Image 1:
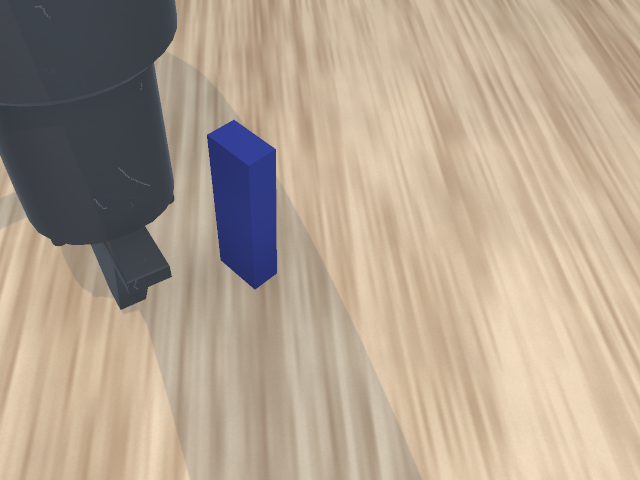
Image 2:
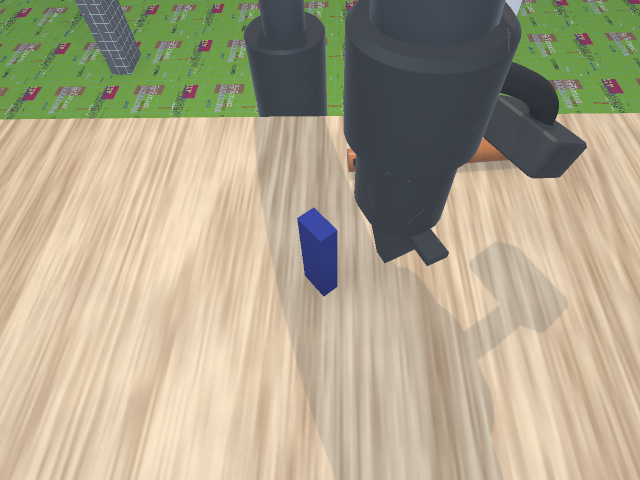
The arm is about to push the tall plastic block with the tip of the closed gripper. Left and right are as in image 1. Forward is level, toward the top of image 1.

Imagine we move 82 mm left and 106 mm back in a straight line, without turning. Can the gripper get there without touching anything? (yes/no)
no
